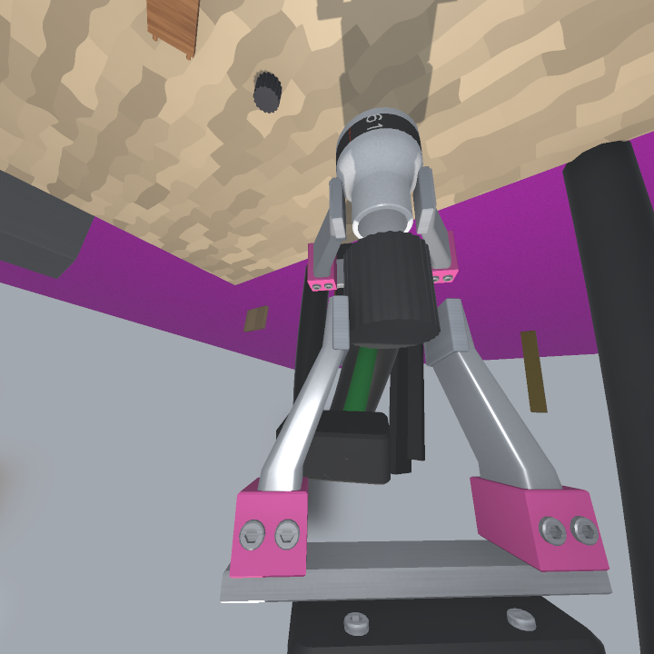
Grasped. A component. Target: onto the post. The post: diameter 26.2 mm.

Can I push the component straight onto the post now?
Not yet. Move the component 0.010 m away from the viewer. Then push it straight on.
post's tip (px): x=382, y=226
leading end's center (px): x=385, y=258
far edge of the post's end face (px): x=383, y=243
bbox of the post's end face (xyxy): [353, 205, 412, 244]
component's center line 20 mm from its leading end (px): x=388, y=305
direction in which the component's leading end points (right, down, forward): [0.00, -0.94, 0.35]
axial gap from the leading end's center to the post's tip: 0.022 m
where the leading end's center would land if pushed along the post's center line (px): x=381, y=211
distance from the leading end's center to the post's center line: 0.010 m
